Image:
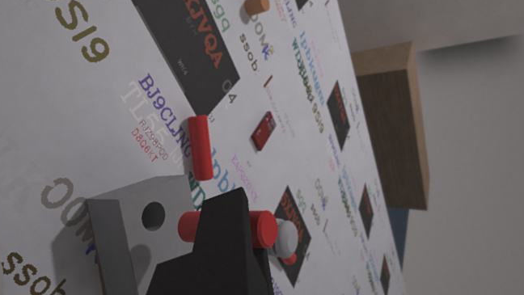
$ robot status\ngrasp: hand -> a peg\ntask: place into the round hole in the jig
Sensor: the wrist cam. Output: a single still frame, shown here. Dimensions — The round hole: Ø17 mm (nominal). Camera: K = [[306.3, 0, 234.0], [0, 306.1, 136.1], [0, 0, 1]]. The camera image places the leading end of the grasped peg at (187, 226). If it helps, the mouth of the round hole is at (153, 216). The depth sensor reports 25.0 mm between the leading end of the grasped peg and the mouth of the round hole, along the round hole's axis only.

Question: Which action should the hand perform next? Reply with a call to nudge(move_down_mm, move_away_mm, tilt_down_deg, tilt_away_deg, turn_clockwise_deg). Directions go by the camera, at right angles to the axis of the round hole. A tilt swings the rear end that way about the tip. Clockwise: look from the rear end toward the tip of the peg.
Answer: nudge(-4.1, -4.1, 2, 1, 0)
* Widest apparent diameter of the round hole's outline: 30 px
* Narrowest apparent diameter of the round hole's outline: 23 px
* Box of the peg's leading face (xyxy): [177, 213, 196, 239]
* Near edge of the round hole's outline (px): (141, 215)
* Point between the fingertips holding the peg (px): (234, 221)
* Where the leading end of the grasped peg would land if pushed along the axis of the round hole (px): (158, 223)
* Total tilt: 2 degrees
